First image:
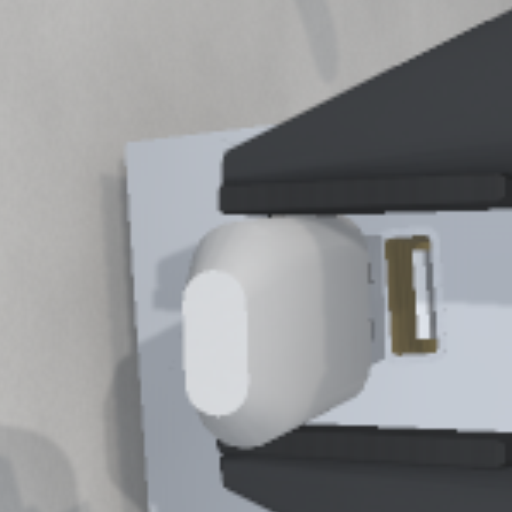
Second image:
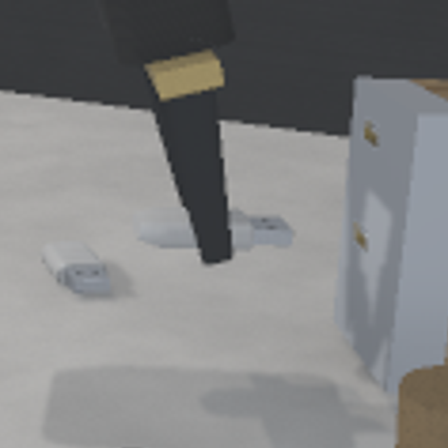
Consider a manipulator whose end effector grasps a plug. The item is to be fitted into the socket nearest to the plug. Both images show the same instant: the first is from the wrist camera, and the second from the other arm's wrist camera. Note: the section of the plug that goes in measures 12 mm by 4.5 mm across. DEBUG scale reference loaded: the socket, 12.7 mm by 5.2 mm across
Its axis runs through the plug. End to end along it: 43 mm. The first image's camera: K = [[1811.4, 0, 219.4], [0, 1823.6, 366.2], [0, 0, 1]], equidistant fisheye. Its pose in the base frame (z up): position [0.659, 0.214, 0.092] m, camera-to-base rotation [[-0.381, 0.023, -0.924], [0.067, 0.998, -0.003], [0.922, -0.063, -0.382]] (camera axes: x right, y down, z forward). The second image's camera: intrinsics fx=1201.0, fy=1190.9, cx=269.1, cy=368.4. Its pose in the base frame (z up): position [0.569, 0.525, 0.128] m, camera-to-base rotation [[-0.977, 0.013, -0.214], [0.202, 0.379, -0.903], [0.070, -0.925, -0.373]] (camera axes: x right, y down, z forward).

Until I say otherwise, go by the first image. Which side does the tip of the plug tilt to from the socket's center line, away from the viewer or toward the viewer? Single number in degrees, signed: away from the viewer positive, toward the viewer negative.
3

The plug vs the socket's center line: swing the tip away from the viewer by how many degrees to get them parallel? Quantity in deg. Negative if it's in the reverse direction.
-3

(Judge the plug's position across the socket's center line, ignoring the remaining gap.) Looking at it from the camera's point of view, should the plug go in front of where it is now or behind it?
behind

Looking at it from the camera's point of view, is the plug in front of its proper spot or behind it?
front

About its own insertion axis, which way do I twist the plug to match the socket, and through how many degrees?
Counterclockwise, through 4 degrees.

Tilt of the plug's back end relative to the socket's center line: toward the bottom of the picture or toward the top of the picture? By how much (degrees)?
5° down

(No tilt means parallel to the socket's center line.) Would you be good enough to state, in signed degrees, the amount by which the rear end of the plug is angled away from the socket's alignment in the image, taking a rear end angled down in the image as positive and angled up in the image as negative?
+5°
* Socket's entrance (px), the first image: (411, 295)
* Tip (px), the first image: (362, 297)
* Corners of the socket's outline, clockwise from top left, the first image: (384, 238), (430, 234), (438, 352), (392, 356)
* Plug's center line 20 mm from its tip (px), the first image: (302, 315)
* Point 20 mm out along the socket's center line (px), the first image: (353, 292)
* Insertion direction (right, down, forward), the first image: [0.38, -0.02, 0.92]
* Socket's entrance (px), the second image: (360, 236)
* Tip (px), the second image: (286, 231)
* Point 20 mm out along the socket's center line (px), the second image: (292, 235)
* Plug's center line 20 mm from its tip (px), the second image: (217, 229)
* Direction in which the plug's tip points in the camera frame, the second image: [0.95, -0.01, 0.32]
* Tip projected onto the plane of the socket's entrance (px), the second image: (361, 232)
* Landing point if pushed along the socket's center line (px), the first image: (424, 300)
